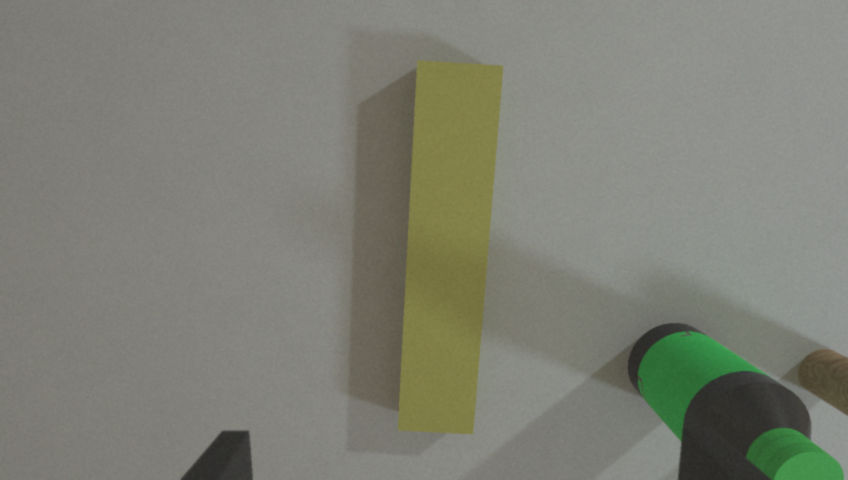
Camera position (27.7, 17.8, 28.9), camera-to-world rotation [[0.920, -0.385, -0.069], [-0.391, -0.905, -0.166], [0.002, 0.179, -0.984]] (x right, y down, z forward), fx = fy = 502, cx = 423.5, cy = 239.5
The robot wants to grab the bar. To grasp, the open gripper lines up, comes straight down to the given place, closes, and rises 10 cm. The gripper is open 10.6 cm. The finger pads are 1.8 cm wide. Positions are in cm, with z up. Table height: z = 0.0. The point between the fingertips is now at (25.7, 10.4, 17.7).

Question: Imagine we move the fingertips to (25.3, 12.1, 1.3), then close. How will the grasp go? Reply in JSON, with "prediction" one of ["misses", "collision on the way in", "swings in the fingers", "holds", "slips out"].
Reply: {"prediction": "holds"}

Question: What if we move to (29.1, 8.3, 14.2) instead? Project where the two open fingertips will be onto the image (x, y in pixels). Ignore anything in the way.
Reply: (414, 414) and (748, 411)
